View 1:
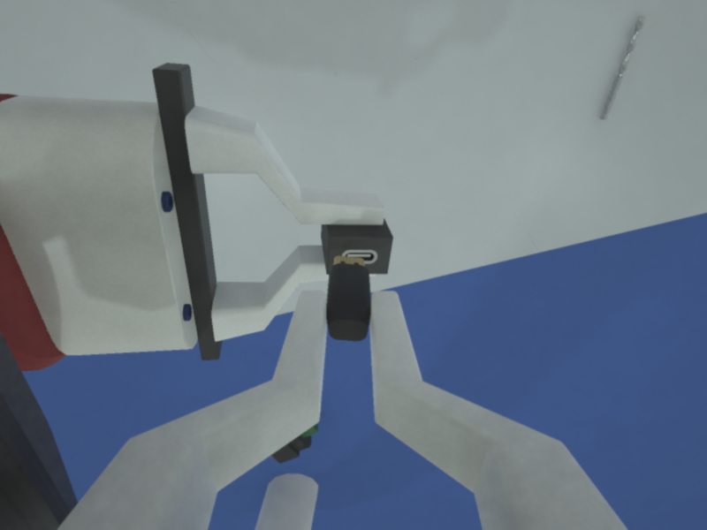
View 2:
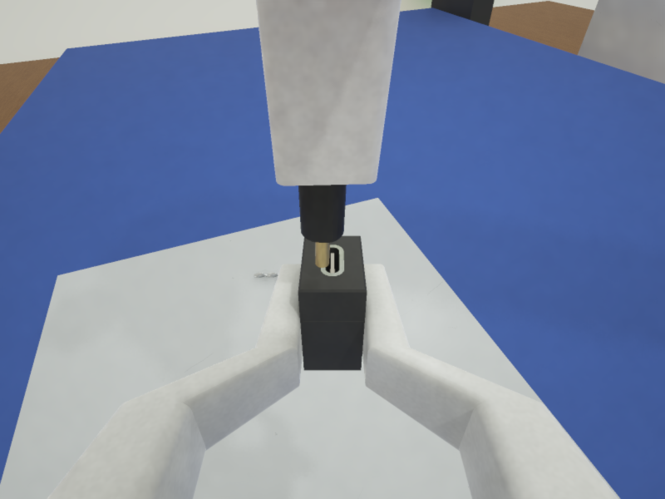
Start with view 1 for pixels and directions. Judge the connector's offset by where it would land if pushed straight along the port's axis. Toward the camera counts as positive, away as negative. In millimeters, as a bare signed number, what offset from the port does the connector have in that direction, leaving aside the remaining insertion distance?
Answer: 3

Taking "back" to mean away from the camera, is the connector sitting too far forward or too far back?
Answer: too far forward

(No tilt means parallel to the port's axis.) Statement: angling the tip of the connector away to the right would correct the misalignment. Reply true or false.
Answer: false

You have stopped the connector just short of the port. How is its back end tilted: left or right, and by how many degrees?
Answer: Left, 8°

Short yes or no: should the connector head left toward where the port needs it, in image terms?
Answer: No

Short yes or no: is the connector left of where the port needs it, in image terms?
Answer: Yes

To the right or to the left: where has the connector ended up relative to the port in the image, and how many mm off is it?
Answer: To the left, 3 mm

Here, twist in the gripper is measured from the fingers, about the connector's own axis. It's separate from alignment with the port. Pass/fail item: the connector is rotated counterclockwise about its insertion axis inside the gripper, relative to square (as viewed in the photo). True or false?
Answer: False
